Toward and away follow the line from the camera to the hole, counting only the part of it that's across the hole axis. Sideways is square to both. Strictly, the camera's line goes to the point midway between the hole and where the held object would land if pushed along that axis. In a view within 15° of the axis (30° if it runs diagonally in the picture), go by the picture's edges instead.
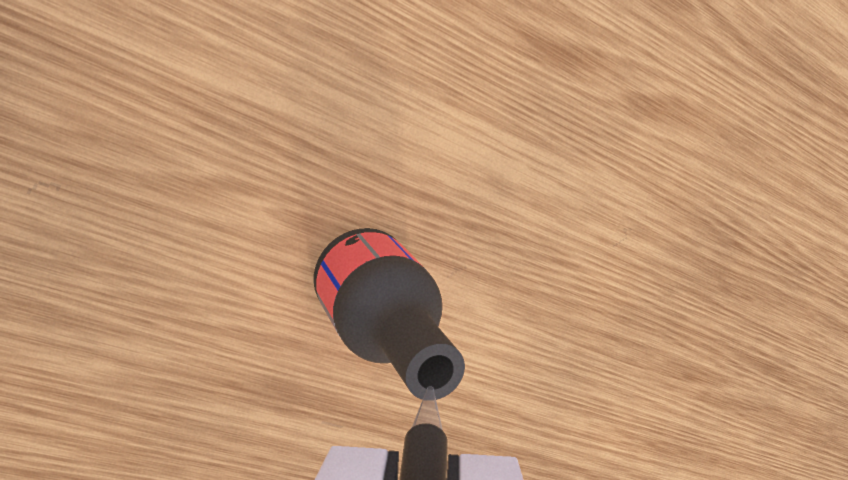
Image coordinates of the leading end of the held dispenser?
(430, 388)

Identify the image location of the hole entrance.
(435, 372)

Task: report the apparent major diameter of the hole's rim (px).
39 px

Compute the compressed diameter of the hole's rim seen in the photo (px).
31 px

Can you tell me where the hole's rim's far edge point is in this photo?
(444, 385)

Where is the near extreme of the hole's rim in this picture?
(426, 359)

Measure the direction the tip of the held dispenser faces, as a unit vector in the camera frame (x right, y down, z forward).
[0.04, -0.33, 0.94]

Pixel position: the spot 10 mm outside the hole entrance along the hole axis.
(453, 395)

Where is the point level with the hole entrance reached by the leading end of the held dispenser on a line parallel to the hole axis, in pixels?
(422, 378)

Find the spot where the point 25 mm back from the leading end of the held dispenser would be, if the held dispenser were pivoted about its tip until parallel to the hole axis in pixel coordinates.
(479, 457)

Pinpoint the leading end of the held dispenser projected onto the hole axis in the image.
(443, 383)

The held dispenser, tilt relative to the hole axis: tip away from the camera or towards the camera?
Away

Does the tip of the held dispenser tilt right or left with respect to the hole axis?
Right

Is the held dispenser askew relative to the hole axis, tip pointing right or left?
Right
